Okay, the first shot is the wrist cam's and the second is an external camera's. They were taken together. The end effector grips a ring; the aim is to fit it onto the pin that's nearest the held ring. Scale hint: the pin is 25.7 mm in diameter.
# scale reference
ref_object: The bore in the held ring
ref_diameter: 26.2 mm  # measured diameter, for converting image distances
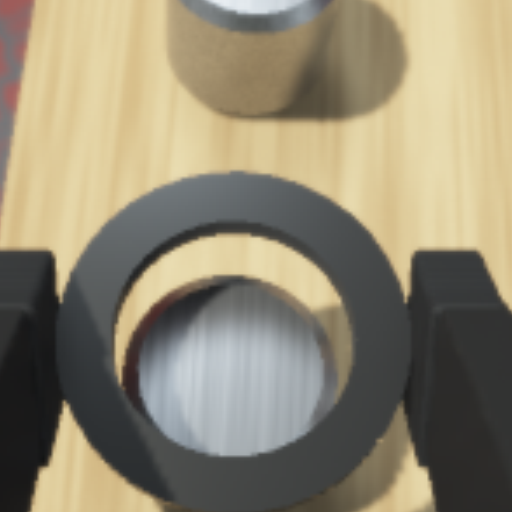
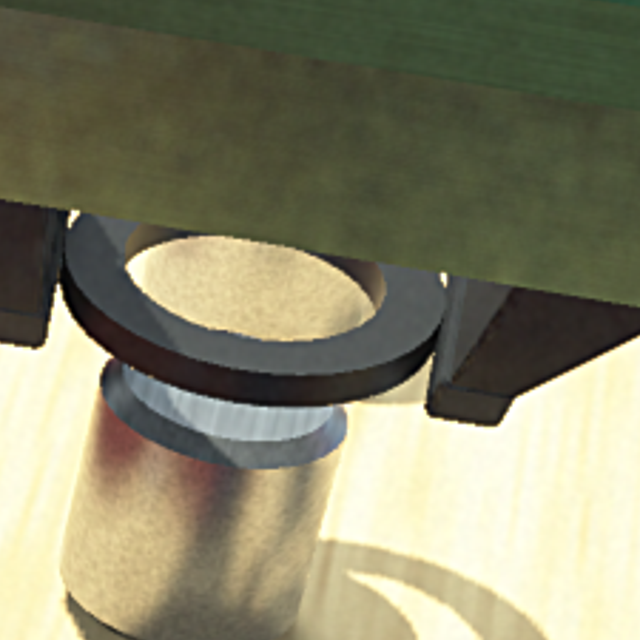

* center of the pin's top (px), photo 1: (230, 370)
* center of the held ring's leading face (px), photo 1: (233, 345)
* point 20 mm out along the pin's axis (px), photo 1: (237, 313)
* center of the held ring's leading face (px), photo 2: (247, 304)
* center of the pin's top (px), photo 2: (228, 383)
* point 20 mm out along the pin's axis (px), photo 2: (271, 212)
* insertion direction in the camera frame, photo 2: [-0.12, 0.80, 0.58]
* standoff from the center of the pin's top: 9 mm
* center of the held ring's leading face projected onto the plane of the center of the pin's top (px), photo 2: (227, 383)
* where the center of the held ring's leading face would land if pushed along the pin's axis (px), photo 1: (230, 370)
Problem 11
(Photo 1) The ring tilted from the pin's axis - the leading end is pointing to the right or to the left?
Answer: right
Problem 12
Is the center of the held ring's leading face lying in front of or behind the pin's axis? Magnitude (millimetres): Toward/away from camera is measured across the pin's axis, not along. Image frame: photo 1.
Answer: 0 mm
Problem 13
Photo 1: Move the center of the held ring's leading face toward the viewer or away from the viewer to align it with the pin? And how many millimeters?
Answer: 0 mm
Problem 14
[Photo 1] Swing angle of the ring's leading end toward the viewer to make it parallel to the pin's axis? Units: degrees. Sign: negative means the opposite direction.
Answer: 2
